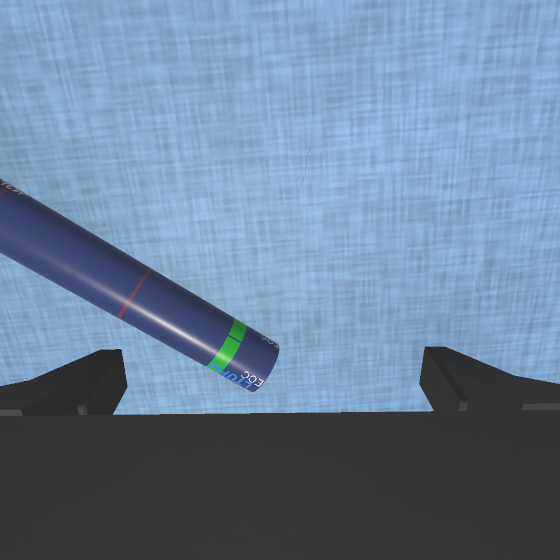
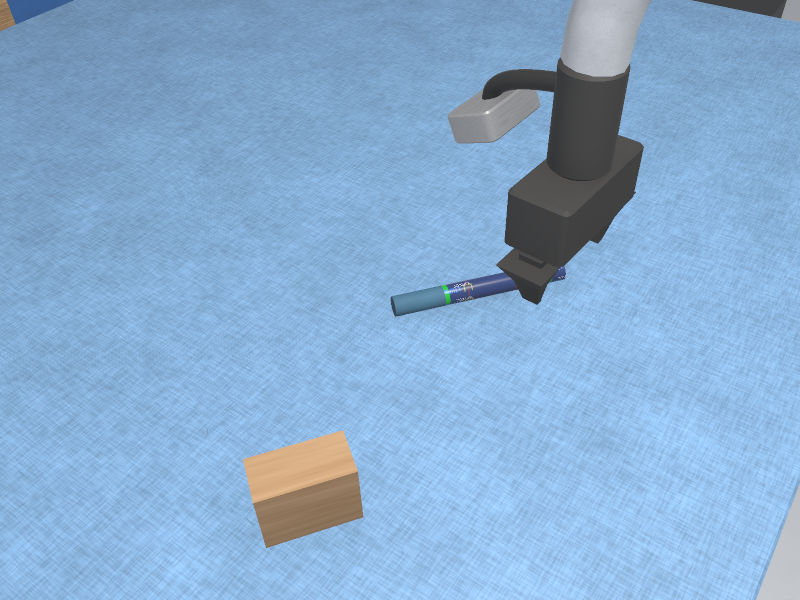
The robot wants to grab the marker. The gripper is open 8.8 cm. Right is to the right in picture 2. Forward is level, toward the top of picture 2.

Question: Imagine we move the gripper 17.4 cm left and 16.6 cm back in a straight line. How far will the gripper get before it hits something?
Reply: About 4.3 cm
